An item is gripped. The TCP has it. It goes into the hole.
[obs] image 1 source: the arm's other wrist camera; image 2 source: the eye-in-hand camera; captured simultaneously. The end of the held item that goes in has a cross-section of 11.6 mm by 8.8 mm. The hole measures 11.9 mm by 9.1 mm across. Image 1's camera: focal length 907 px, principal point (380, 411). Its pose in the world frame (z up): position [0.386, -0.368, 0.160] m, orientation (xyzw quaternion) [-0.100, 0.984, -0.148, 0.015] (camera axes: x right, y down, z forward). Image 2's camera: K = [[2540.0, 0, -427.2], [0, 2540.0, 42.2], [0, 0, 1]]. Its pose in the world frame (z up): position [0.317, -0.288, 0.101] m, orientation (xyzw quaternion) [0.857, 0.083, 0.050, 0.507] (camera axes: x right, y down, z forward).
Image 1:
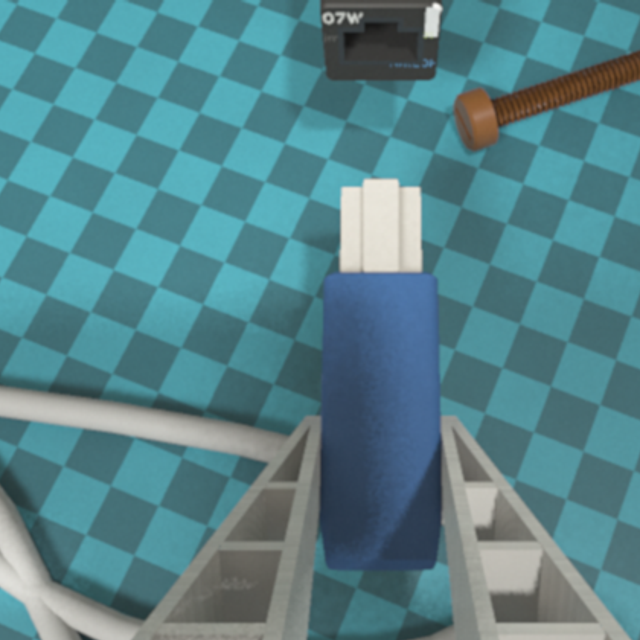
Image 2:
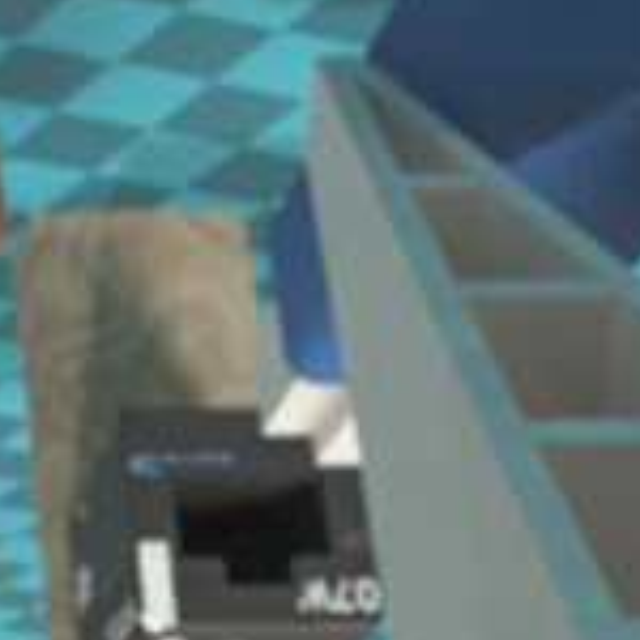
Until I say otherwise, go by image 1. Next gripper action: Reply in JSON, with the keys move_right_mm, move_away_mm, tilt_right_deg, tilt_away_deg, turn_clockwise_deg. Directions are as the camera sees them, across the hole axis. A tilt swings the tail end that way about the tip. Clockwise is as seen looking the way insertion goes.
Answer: {"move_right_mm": 0.0, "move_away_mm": 0.0, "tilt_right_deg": 0, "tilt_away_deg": 0, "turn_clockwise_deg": 0}
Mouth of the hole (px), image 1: (380, 46)
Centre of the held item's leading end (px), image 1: (380, 197)
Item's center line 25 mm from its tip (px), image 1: (380, 351)
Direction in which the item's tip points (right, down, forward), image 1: [0.00, -0.96, 0.29]
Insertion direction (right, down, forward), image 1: [0.00, -0.96, 0.29]
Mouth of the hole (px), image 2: (250, 514)
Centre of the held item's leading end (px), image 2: (341, 387)
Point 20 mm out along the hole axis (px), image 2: (314, 425)
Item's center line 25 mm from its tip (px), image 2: (448, 235)
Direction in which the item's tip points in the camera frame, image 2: [0.01, 0.48, 0.88]
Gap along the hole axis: 27 mm
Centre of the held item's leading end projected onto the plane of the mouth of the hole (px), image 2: (250, 515)
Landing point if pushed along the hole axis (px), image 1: (380, 46)

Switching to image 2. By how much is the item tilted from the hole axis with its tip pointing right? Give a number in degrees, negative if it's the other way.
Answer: 0
